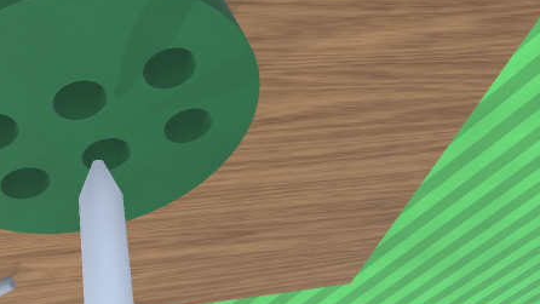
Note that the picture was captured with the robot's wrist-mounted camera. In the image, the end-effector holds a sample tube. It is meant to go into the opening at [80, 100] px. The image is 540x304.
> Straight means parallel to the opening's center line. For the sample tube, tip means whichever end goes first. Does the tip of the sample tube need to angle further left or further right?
Further left
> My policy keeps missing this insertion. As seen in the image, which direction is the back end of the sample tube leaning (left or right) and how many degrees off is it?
Left, 8 degrees
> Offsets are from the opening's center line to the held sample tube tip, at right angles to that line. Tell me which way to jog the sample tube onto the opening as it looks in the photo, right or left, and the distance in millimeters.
Left, 0.7 millimeters
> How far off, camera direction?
13.5 mm too far from the camera.
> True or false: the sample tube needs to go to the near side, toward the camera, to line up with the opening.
True
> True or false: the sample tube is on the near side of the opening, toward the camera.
False
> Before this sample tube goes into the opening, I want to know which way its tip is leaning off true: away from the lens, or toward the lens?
Toward the lens
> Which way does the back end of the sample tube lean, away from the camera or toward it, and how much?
Away from the camera, 9 degrees.
